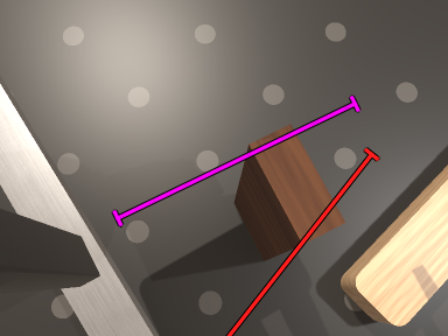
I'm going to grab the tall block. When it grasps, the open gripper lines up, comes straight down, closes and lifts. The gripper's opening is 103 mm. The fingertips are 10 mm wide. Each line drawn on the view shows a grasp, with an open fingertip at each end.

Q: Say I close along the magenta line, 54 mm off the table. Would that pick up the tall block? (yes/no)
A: no
